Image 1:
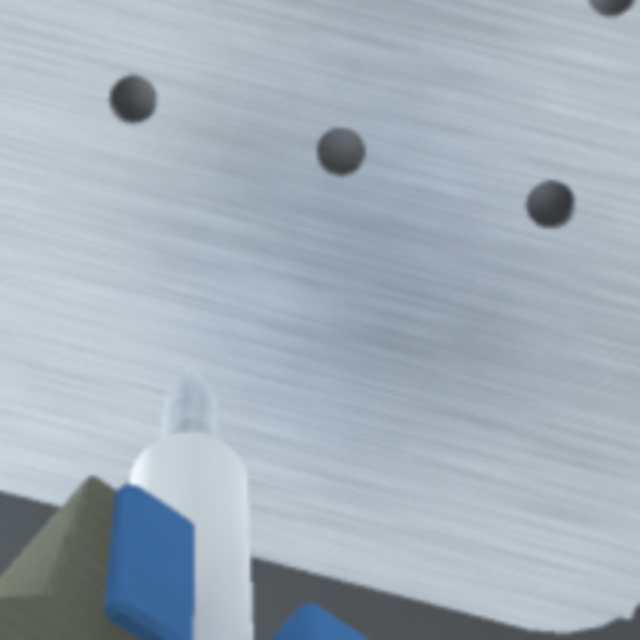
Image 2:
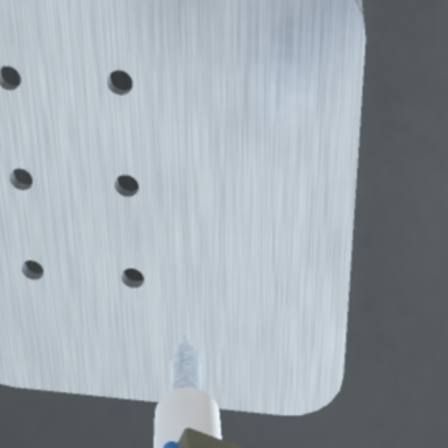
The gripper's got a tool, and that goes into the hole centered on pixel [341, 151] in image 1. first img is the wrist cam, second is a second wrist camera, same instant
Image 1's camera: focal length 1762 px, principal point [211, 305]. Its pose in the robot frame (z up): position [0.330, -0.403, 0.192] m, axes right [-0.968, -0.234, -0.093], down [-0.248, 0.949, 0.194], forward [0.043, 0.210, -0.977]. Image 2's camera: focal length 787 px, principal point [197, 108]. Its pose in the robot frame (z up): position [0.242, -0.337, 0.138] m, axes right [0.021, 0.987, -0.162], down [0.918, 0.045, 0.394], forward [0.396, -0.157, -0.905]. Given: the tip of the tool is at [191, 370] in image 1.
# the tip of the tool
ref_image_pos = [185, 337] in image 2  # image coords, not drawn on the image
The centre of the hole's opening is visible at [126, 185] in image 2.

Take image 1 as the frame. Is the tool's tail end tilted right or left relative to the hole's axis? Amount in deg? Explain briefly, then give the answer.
Tip at [191, 370]
20 mm back along its center line: [189, 470]
If it were straight, that would be at [167, 423]
The difference has a component of 20.8 px right
At about 11.42 px/mm, that's 20.8 / 11.42 = 1.8 mm
Its tail end leans asin(1.8 / 20) = 5° that way, so its tip points left
Answer: 5 degrees right

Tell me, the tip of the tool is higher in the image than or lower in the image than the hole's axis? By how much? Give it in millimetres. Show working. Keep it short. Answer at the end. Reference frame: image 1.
Tip at [191, 370], hole at [341, 151]
Gap along the axis ≈ 38.3 mm
Pushed straight in, it lands at [225, 296]
Its miss has a component of 146.1 px down in the image
Scale that way ≈ 8.41 px/mm
Offset = 146.1 / 8.41 = 17.4 mm
Answer: 17.4 mm lower

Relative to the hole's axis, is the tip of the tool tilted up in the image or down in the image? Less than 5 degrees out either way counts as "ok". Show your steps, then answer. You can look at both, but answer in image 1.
Tip at [191, 370]
20 mm back along its center line: [189, 470]
If it were straight, that would be at [167, 423]
The difference has a component of 48.6 px down in the image
At about 11.09 px/mm, that's 48.6 / 11.09 = 4.4 mm
Its tail end leans asin(4.4 / 20) = 13° that way, so its tip points up in the image
Answer: Up
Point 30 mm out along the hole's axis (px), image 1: [334, 184]
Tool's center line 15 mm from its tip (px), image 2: [186, 387]
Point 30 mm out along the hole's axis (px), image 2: [88, 261]
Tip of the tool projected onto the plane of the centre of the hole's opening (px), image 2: [214, 226]

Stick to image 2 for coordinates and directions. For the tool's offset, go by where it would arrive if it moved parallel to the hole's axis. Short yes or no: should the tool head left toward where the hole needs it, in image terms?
Yes

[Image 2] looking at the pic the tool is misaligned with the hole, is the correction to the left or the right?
to the left
